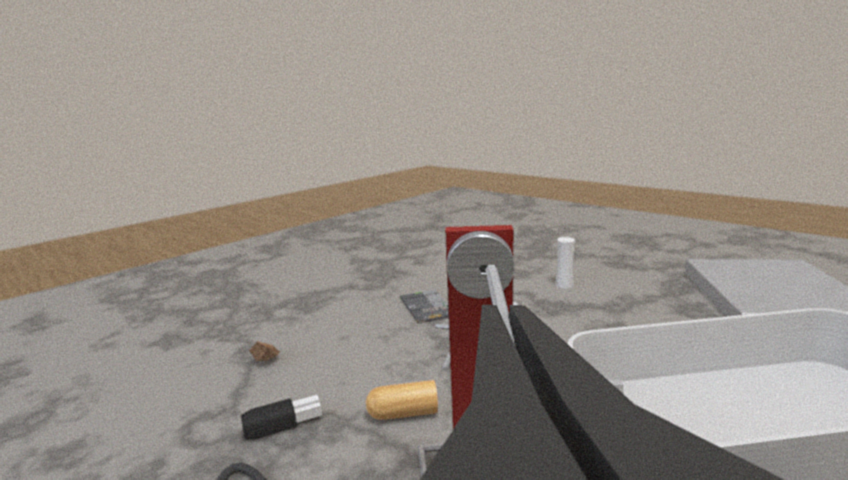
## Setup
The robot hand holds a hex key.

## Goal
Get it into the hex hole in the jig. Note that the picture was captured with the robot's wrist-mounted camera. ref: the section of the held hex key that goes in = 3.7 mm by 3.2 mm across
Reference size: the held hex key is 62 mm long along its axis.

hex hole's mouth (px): (483, 269)
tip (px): (491, 269)
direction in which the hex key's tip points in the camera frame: [0.03, -0.36, 0.93]
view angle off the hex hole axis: 21 degrees
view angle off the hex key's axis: 25 degrees
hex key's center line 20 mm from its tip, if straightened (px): (496, 293)
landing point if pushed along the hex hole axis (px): (484, 239)
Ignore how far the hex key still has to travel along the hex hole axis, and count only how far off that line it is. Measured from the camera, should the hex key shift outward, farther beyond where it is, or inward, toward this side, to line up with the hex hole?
Outward
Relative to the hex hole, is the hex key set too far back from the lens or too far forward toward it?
Too far forward toward the lens, 12.0 mm.
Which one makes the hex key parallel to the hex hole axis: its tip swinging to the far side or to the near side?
far side
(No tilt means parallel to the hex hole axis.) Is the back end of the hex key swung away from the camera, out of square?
Yes
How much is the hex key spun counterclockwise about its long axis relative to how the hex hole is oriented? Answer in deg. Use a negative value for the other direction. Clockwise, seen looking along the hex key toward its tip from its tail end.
-2
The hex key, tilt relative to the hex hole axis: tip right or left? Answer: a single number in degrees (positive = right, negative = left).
0
